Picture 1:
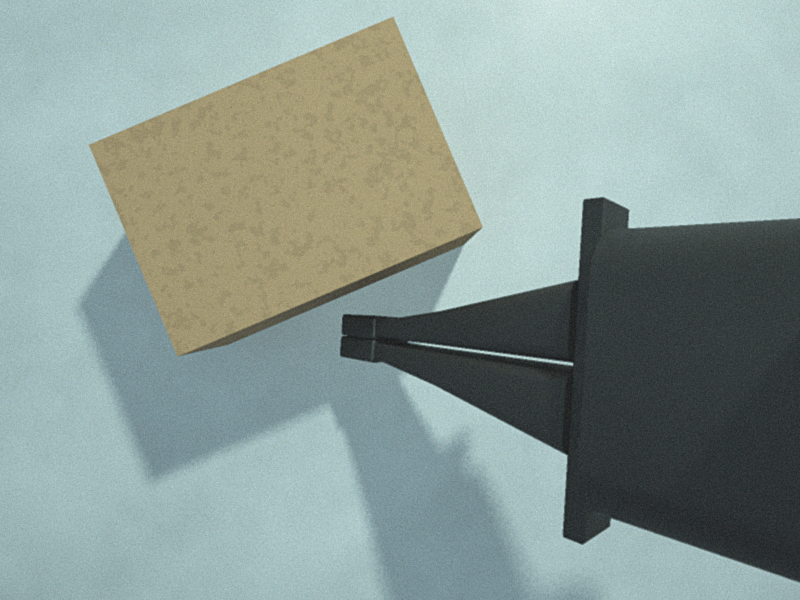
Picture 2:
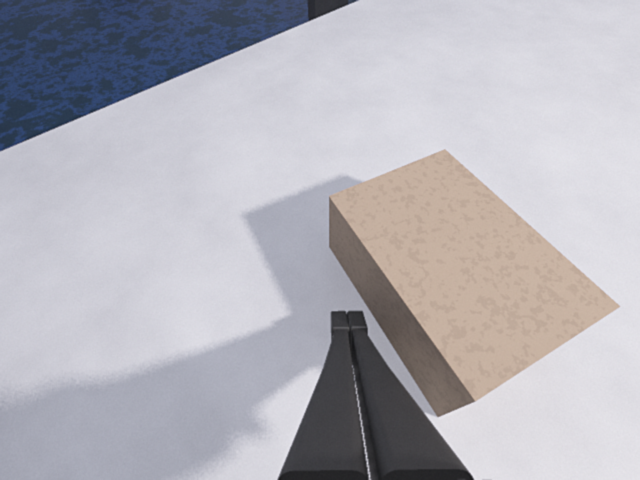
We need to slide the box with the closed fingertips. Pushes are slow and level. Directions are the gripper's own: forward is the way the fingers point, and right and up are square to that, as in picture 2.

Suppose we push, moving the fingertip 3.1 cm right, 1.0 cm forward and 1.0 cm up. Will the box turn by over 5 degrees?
No

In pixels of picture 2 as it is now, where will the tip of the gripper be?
(404, 301)
